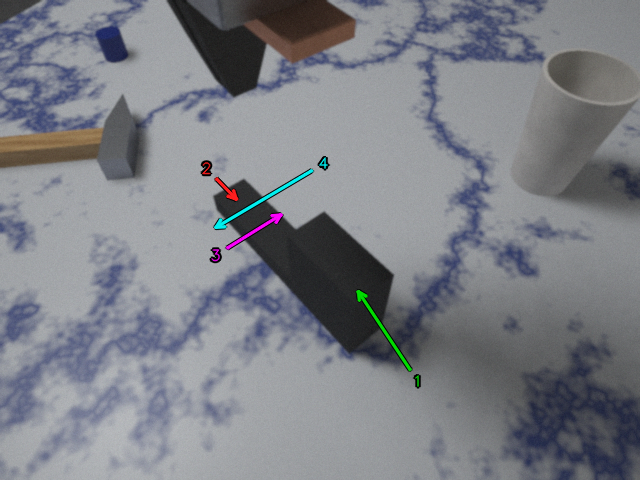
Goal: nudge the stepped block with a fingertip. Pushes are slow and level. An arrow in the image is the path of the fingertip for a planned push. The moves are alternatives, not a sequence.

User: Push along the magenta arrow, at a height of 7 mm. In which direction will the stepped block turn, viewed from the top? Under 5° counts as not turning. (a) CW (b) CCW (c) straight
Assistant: a

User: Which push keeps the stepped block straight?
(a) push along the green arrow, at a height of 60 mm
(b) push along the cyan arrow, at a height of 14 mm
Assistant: (a)

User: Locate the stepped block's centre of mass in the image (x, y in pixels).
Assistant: [313, 266]
